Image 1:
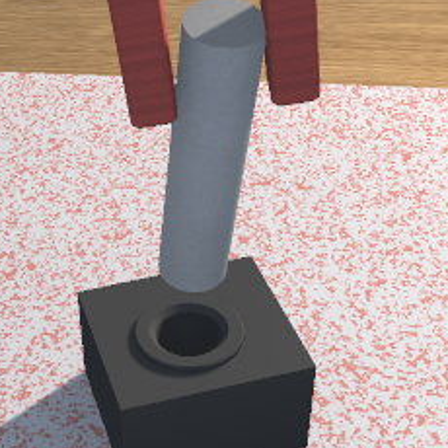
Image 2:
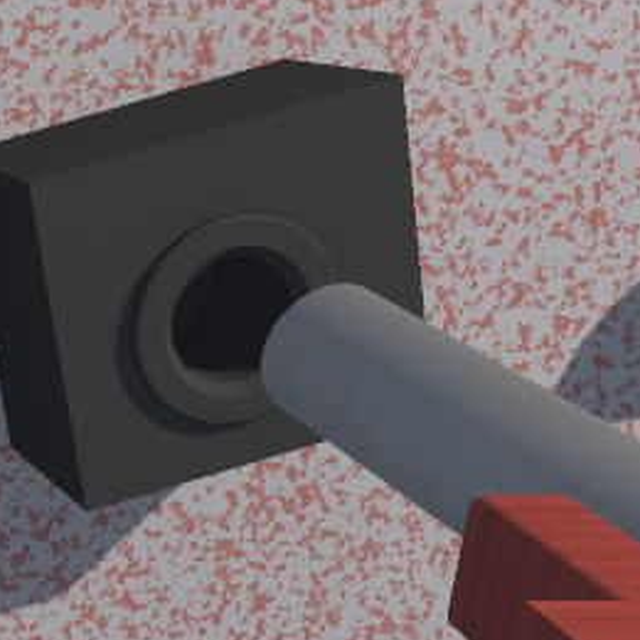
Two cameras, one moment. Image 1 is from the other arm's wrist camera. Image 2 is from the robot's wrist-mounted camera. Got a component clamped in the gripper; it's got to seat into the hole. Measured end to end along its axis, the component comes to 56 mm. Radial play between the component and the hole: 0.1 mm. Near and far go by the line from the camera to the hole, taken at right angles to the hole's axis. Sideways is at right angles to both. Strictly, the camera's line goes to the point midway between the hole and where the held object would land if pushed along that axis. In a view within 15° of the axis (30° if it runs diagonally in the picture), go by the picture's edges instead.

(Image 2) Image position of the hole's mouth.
[238, 322]
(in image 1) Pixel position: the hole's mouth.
[188, 329]
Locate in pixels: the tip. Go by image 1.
[192, 266]
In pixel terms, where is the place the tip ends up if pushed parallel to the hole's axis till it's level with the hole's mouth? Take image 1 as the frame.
[192, 326]
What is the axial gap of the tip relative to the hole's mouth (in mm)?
15.9 mm
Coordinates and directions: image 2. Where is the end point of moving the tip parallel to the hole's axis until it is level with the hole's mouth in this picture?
[246, 314]
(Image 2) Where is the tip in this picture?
[325, 350]
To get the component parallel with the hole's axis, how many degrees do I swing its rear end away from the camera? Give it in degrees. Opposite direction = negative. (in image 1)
8
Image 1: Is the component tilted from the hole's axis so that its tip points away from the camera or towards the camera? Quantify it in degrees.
Away, 8°
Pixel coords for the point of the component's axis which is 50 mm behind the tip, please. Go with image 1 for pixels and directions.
[220, 53]
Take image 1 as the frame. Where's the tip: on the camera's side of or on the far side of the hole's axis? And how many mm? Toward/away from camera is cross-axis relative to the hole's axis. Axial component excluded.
Far side, 0.9 mm
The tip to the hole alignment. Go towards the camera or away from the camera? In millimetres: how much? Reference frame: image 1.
Towards, 0.9 mm
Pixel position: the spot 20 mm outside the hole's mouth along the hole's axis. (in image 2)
[339, 369]
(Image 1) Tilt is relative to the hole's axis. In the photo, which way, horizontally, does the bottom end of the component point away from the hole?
Left
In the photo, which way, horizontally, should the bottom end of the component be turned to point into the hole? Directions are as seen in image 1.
Right
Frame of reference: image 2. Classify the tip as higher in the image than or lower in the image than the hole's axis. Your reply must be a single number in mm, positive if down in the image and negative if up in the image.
-1.1
